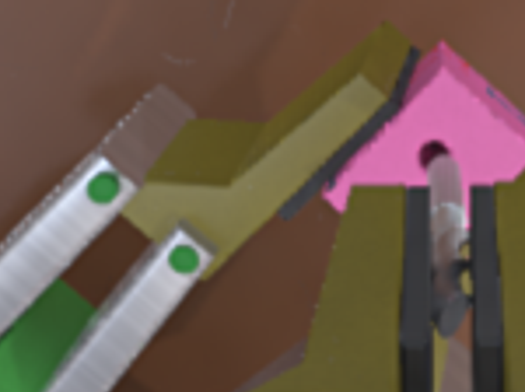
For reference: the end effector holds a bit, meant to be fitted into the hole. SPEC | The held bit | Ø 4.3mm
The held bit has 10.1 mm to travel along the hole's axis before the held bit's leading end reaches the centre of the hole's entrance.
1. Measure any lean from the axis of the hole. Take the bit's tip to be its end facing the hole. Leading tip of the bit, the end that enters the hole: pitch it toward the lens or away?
Toward the lens
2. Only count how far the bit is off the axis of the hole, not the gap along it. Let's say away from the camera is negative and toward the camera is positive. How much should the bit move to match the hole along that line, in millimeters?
-1.0 mm
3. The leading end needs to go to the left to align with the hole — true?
yes
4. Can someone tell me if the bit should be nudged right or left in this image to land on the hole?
It should be nudged left.
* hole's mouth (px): (434, 157)
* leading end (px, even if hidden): (444, 171)
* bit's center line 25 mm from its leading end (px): (447, 224)
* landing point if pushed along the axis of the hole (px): (442, 149)
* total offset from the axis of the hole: 1.6 mm
